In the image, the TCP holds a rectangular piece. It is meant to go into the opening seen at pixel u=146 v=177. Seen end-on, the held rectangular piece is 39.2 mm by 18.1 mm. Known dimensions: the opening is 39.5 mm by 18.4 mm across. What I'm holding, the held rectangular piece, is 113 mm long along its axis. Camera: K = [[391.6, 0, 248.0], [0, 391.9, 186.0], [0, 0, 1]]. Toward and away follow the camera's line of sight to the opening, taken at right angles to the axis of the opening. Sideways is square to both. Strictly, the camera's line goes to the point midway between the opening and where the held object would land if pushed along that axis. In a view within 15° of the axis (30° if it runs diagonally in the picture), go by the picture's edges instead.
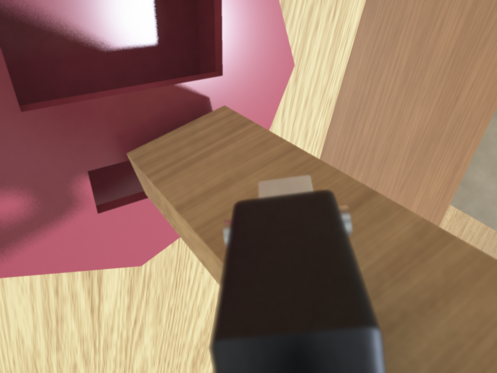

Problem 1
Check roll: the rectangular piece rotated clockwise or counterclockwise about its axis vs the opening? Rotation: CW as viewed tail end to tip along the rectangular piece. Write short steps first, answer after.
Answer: Across its tip, its midline runs from (136, 174) to (230, 126)
Matched to the opening, that would run from (133, 163) to (231, 137)
So it's rolled about 13° counterclockwise
=> counterclockwise
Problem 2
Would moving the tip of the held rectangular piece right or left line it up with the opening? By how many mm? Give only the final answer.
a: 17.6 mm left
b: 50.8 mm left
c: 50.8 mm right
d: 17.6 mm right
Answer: a
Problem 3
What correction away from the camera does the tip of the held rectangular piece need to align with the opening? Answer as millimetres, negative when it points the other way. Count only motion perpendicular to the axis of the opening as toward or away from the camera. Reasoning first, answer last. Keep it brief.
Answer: Tip at (185, 149), opening at (146, 177)
Gap along the axis ≈ 7.4 mm
Pushed straight in, it lands at (176, 141)
Its miss has a component of 7.7 px towards the camera
Scale that way ≈ 2.21 px/mm
Offset = 7.7 / 2.21 = 3.5 mm
=> 3.5
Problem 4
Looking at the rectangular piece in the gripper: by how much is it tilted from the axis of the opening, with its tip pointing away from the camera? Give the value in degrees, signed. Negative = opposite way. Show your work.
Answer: Tip at (185, 149)
50 mm back along its center line: (265, 217)
If it were straight, that would be at (264, 225)
The difference has a component of 5.2 px towards the camera
At about 2.28 px/mm, that's 5.2 / 2.28 = 2.3 mm
Its tail end leans asin(2.3 / 50) = 3° that way, so its tip points away from the camera
=> 3
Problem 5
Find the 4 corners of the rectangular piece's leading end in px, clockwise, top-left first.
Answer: (126, 153), (224, 105), (235, 146), (145, 194)
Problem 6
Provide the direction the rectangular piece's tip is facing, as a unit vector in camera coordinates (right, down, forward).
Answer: [-0.55, -0.43, 0.71]
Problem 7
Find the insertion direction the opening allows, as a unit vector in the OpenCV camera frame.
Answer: [-0.55, -0.48, 0.69]
